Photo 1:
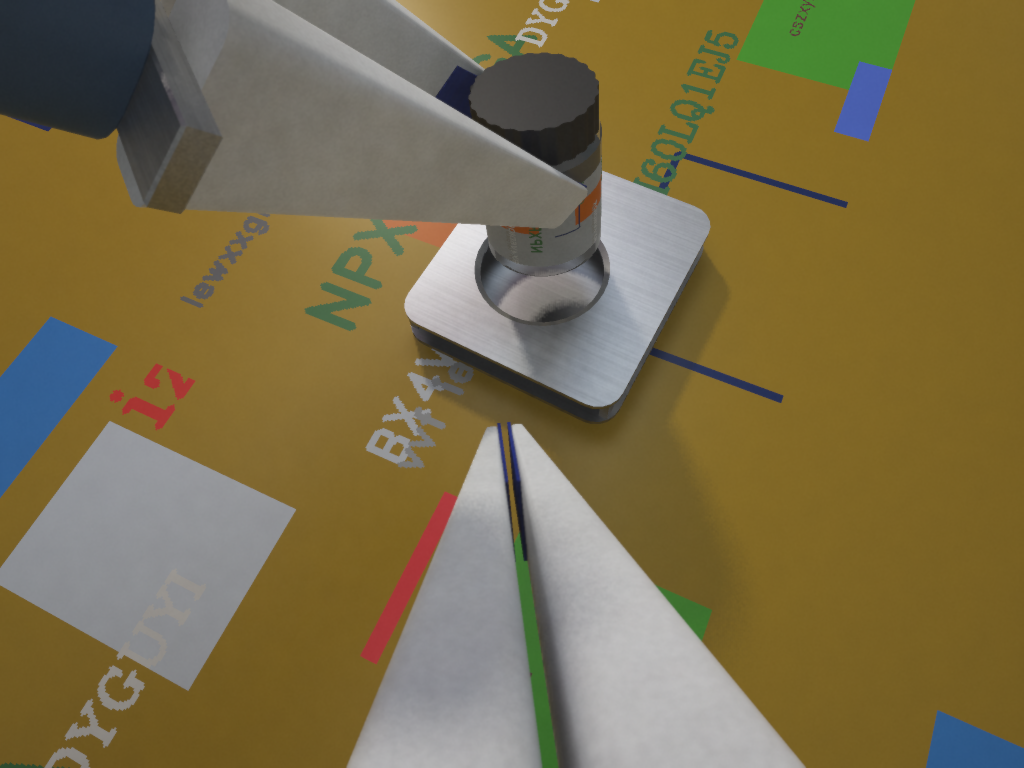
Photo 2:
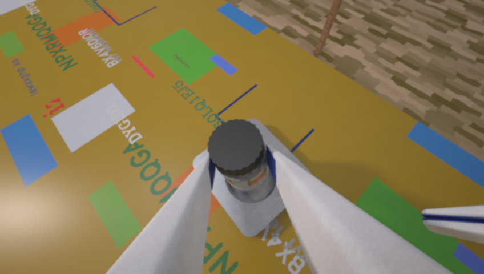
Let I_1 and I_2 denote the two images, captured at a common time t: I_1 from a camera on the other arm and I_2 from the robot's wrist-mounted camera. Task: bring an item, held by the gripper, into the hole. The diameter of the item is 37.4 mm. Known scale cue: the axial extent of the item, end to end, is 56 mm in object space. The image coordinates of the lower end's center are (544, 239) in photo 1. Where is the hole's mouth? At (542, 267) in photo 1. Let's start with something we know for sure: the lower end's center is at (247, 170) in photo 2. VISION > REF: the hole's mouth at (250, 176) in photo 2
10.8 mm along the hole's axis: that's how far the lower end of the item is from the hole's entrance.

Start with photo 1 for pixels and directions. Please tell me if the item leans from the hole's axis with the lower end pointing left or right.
Right
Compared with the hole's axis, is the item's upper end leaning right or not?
No
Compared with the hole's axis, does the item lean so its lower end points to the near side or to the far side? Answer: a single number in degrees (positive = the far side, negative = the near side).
-9
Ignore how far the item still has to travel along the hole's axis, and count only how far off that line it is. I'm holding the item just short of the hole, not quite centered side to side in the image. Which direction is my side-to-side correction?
Leftward.
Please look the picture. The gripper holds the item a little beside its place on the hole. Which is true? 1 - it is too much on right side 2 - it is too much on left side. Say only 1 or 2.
1
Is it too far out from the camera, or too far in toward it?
Too far out from the camera, 4 mm.
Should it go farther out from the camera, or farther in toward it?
Farther in toward the camera, 4 mm.
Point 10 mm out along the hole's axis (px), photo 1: (541, 249)
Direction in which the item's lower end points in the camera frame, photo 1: [0.09, 0.56, 0.82]
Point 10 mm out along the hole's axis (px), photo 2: (251, 173)
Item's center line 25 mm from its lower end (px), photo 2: (242, 160)
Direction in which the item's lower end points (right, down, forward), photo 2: [0.17, 0.45, 0.87]
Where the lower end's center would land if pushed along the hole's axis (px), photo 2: (247, 173)
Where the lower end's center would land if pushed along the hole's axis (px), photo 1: (544, 258)
